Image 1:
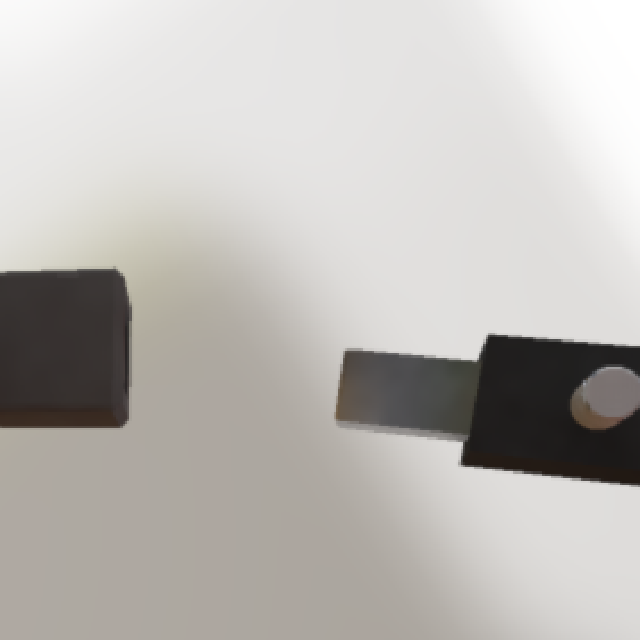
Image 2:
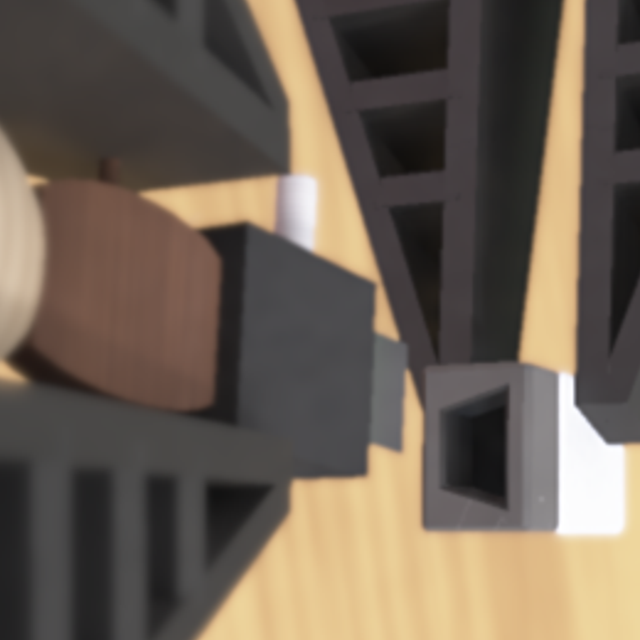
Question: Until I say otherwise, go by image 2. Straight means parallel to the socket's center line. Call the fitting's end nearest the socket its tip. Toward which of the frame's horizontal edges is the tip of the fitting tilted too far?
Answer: Toward the bottom edge
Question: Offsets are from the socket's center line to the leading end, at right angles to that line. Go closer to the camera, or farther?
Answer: Closer.
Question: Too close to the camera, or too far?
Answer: Too far.
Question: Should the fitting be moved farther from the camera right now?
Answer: No
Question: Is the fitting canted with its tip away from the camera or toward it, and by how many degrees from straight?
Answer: Tip toward the camera, 9°
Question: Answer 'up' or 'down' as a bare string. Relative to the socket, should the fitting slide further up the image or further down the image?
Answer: down
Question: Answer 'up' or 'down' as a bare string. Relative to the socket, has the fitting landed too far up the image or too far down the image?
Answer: up
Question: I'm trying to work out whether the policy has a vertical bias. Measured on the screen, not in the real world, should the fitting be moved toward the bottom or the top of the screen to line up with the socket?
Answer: Bottom
